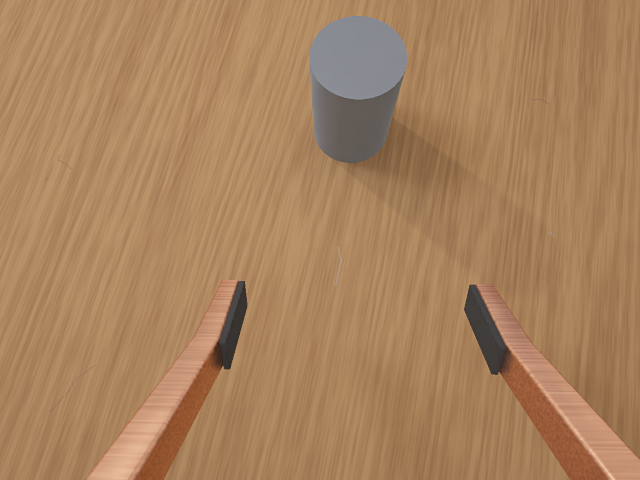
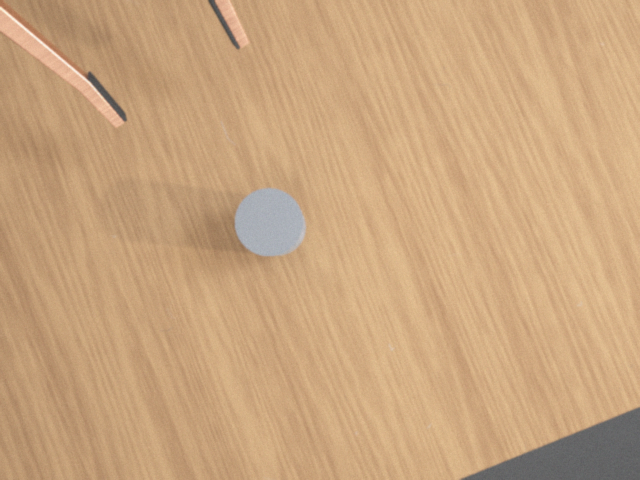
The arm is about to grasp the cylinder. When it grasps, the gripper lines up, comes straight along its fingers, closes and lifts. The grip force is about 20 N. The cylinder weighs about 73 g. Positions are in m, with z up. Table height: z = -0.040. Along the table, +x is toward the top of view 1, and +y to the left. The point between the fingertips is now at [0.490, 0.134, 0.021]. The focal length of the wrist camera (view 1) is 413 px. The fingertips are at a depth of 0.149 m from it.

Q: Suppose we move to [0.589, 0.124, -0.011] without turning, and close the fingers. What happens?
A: It's held firmly, and lifts cleanly.

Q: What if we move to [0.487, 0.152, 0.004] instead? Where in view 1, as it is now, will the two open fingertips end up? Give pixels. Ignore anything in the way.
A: [210, 308] and [408, 311]
